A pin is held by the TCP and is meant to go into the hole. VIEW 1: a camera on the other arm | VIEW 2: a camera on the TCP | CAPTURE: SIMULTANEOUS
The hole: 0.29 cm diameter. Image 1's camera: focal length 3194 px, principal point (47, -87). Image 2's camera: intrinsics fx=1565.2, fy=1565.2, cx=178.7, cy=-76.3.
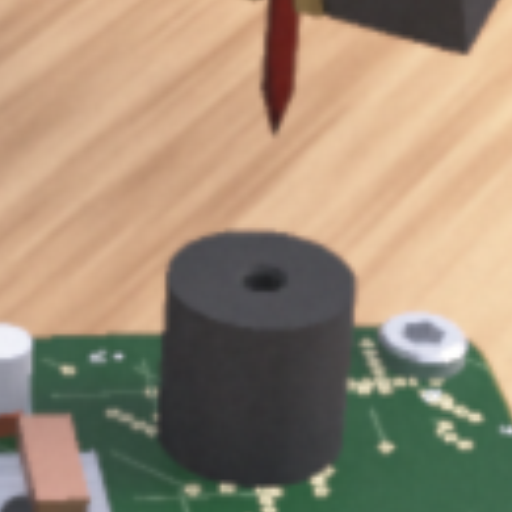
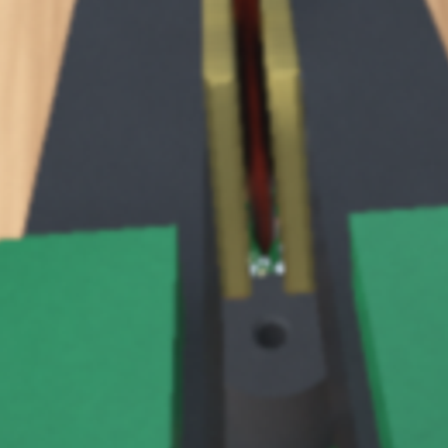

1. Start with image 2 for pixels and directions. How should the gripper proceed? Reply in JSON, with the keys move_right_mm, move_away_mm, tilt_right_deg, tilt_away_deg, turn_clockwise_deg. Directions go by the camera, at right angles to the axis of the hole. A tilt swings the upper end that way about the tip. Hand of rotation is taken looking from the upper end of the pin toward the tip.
{"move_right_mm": 0.0, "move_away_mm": 0.1, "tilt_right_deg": 0, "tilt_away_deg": 0, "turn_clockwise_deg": 0}
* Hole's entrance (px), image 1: (261, 278)
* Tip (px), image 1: (274, 135)
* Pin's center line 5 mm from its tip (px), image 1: (279, 72)
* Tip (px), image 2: (265, 258)
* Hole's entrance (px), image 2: (271, 332)
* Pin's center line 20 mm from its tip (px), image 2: (254, 107)
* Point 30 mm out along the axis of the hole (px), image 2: (255, 120)
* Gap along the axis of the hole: 11.6 mm
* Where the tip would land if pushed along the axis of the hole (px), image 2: (271, 333)
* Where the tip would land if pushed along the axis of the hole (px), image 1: (262, 277)
